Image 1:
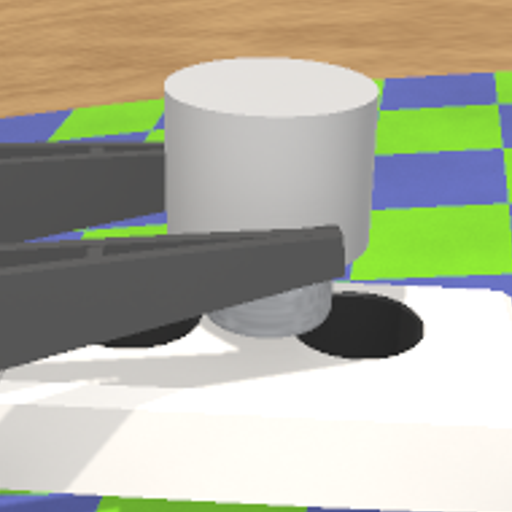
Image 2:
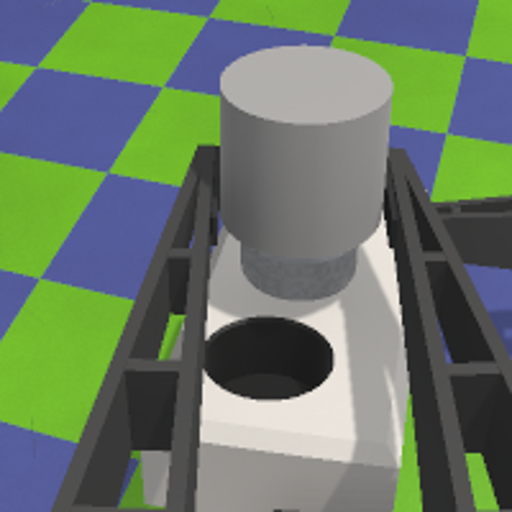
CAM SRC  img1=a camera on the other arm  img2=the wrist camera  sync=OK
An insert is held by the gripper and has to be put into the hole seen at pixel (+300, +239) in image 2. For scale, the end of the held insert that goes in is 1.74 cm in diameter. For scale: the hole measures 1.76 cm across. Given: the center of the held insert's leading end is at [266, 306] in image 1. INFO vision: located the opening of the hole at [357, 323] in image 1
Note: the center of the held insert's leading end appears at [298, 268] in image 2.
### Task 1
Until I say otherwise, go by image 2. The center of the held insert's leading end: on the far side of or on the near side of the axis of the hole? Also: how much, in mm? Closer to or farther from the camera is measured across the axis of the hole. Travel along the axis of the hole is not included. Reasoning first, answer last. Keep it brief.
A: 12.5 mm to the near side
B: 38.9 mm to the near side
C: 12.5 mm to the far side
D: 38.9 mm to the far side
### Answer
Image 2: tip at [298, 268], hole at [300, 239]
Image 1: tip at [266, 306], hole at [357, 323]
Let g be the gap along the axis, d the offset away from image 2's camera, and s the offset to the right in image 2
s ≈ -0.1 mm
In image 2 it looks -4.4 mm out along the axis: 0.84 g + 0.54 d = -4.4
In image 1 it looks -12.3 mm across the axis (right is positive): 0.98 d + 0.18 s = -12.3
Solving: g = 2.8 mm, d = -12.5 mm
=> A
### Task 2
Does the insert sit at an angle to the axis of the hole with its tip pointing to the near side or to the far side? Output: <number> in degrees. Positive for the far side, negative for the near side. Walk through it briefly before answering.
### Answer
Tip at [298, 268]
30 mm back along its center line: [306, 88]
If it were straight, that would be at [306, 88]
The difference has a component of 0.0 px to the near side
At about 3.04 px/mm, that's 0.0 / 3.04 = 0.0 mm
Its tail end leans asin(0.0 / 30) = 0° that way
=> 0
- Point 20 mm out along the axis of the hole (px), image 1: [366, 188]
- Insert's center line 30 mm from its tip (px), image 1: [271, 92]
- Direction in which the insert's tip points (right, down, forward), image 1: [0.00, 0.83, 0.56]
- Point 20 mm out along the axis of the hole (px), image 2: [305, 130]
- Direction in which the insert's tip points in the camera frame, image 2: [0.00, 0.88, 0.47]
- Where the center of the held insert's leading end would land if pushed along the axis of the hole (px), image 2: [297, 284]
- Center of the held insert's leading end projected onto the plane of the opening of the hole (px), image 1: [265, 325]
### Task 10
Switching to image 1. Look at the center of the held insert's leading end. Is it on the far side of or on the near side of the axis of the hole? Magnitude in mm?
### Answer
Near side, 1.6 mm
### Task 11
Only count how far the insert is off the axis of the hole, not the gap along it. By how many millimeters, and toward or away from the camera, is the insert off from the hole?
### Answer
1.6 mm toward the camera.
